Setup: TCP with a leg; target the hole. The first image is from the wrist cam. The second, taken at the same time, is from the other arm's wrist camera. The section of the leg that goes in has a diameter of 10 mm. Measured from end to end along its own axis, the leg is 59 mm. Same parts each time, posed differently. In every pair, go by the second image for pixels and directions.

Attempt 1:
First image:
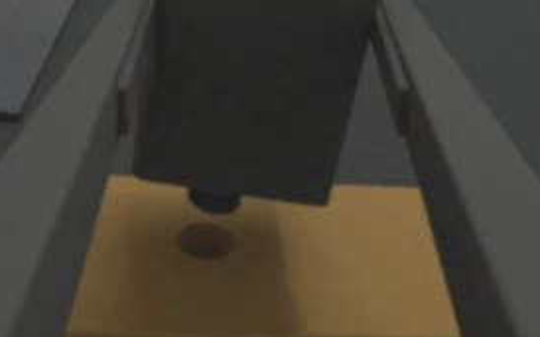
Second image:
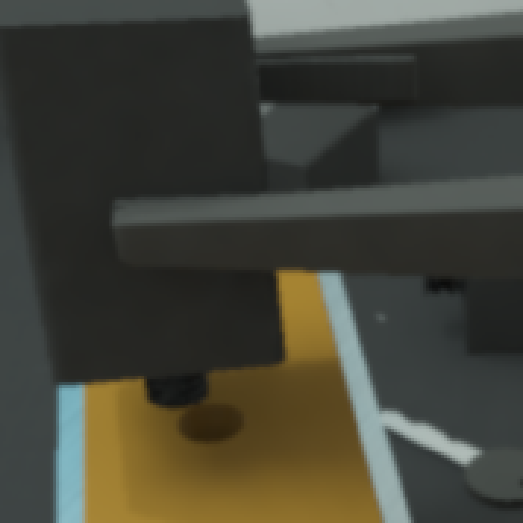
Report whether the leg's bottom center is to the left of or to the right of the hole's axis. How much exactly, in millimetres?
Left, 4 mm
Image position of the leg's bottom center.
(177, 395)

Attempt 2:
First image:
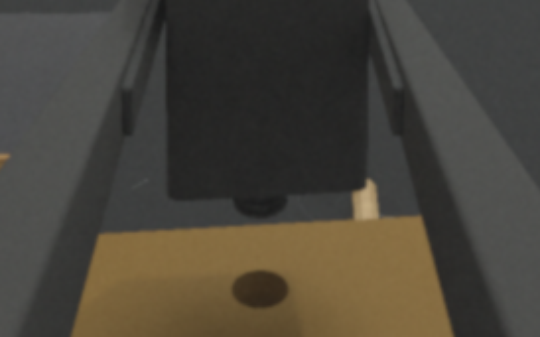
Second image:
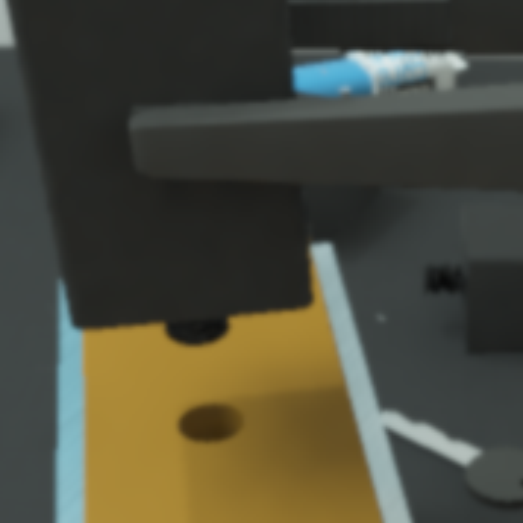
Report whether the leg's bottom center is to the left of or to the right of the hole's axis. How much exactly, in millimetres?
0 mm
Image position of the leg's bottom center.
(197, 329)

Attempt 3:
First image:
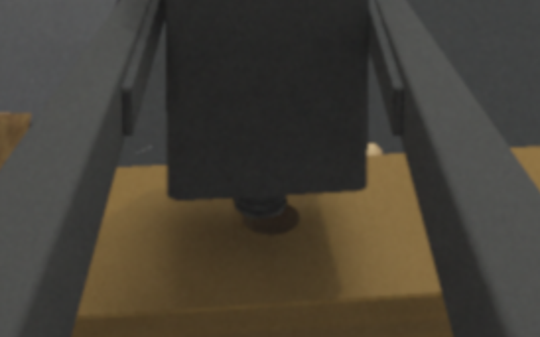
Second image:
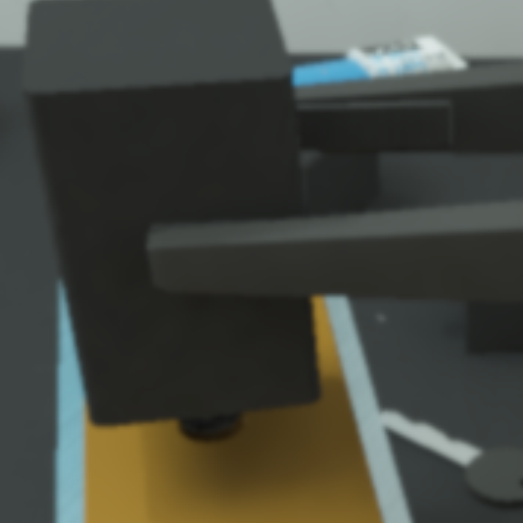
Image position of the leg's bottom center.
(209, 415)

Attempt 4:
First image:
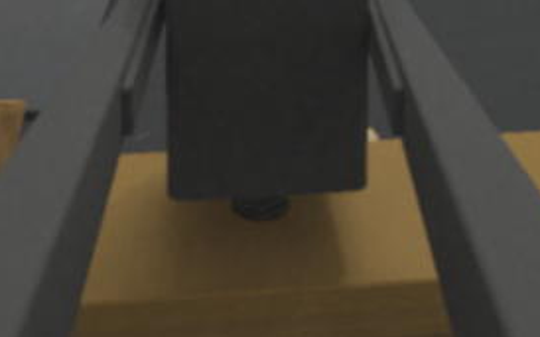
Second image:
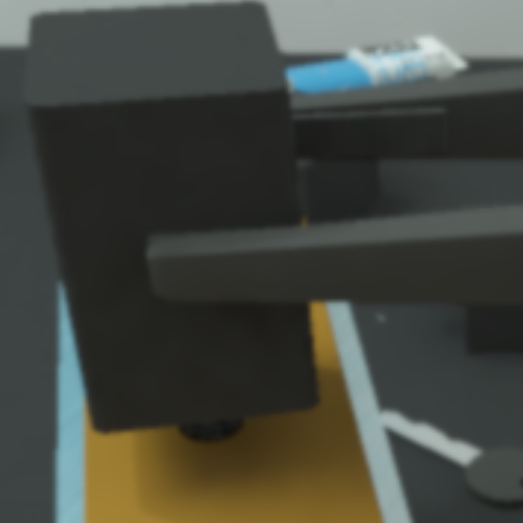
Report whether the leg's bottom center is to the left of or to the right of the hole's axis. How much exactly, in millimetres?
0 mm
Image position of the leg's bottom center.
(210, 422)
